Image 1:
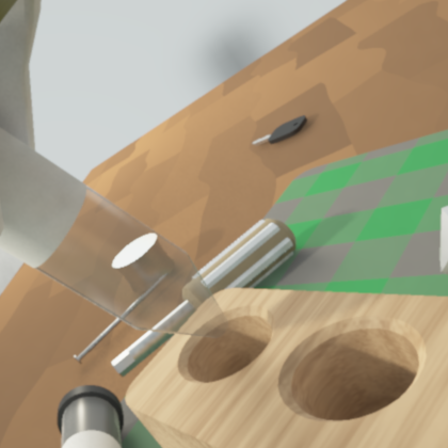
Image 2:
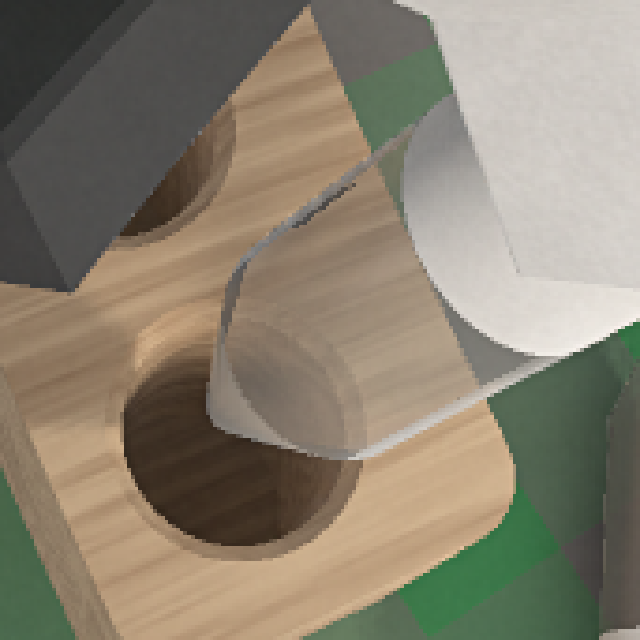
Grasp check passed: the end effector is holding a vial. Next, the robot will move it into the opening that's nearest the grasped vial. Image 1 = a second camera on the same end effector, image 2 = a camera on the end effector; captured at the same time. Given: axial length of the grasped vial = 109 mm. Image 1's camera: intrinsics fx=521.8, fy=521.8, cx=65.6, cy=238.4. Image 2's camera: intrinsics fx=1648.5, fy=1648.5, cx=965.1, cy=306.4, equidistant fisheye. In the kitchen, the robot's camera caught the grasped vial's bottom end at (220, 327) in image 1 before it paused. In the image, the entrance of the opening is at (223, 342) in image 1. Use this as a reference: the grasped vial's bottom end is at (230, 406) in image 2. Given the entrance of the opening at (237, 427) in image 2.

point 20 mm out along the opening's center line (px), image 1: (183, 288)
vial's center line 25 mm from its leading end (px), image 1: (148, 282)
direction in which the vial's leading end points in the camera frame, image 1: [0.82, 0.51, 0.25]
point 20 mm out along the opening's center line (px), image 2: (265, 381)
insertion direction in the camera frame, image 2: [-0.54, 0.29, 0.79]
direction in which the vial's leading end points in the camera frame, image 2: [-0.77, 0.33, 0.54]
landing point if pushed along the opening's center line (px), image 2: (223, 417)
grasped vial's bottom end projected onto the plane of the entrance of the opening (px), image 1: (229, 340)
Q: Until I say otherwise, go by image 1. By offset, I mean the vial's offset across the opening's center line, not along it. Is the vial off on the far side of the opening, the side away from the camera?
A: No
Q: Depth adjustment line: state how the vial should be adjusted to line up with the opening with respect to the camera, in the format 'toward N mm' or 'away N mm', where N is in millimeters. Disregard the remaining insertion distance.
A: away 1.0 mm
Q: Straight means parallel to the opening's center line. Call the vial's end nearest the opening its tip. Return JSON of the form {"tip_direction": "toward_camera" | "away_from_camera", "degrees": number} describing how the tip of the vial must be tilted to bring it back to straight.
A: {"tip_direction": "toward_camera", "degrees": 6.1}
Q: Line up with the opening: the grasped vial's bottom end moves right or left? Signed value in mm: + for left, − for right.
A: 1.5
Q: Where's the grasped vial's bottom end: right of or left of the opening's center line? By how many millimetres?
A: 1.5 mm right
